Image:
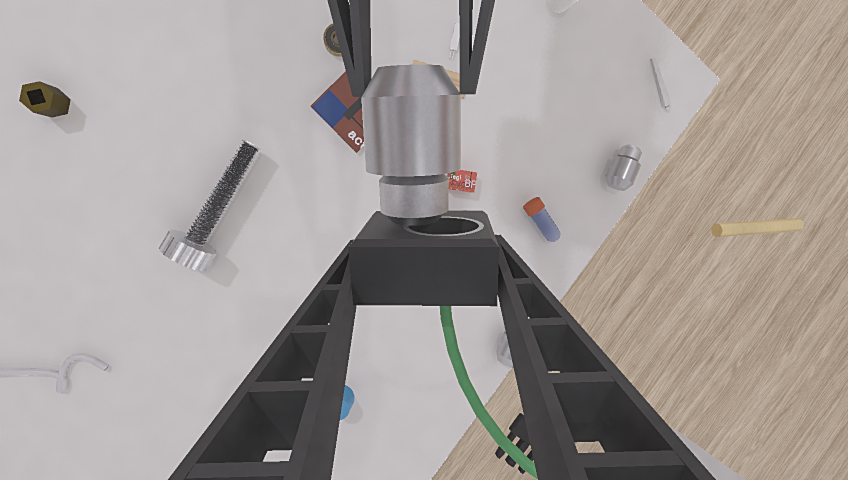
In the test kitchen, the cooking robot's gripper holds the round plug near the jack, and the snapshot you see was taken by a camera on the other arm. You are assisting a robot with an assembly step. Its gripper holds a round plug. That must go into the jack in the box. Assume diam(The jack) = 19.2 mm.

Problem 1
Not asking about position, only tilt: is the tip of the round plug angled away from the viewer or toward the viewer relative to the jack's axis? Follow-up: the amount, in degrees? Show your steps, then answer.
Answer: If it were straight, the round plug would be seen about 77° from end-on
It's seen about 76° from end-on
Its rear end leans 77 - 76 = 1° toward the viewer, so its tip points away from the viewer
So: Away, 1°
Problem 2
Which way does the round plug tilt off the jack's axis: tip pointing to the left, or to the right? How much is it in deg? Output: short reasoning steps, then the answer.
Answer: Tip at [414, 219]
30 mm back along its center line: [411, 106]
If it were straight, that would be at [412, 106]
The difference has a component of 0.5 px to the left
At about 3.87 px/mm, that's 0.5 / 3.87 = 0.1 mm
Its rear end leans asin(0.1 / 30) = 0° that way
So: 0°
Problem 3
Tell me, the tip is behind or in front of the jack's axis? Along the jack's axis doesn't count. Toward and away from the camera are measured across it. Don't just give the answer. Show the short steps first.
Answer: Tip at [414, 219], jack at [443, 225]
Gap along the axis ≈ 1.3 mm
Pushed straight in, it lands at [415, 224]
Its miss has a component of 2.0 px away from the viewer
Scale that way ≈ 0.87 px/mm
Offset = 2.0 / 0.87 = 2.3 mm
So: Behind
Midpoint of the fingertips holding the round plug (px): [413, 95]
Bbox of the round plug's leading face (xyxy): [391, 213, 438, 225]
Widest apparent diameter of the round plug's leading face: 47 px
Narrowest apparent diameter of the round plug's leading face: 12 px
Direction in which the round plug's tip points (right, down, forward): [0.03, 0.95, 0.30]
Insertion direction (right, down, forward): [0.02, 0.96, 0.28]
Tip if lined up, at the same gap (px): [443, 220]
